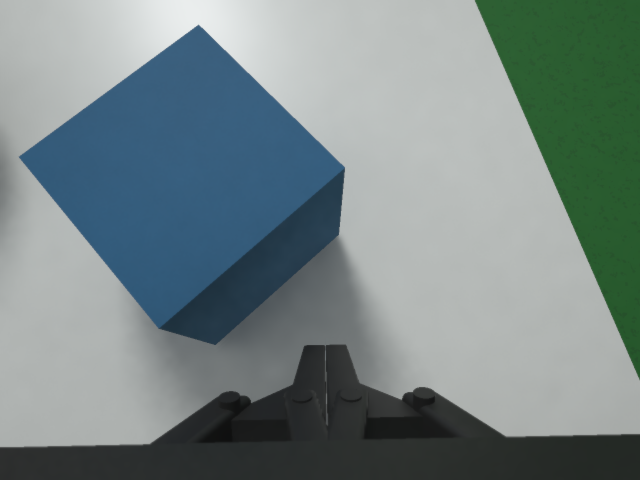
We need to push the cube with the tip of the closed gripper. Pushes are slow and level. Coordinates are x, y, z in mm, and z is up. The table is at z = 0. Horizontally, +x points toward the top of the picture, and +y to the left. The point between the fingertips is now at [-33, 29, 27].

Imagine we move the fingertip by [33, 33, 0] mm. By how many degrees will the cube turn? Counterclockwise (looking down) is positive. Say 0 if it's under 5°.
-21

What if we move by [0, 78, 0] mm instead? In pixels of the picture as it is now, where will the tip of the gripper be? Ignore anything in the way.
[42, 368]

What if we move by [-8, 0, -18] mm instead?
[324, 395]

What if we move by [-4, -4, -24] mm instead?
[337, 381]
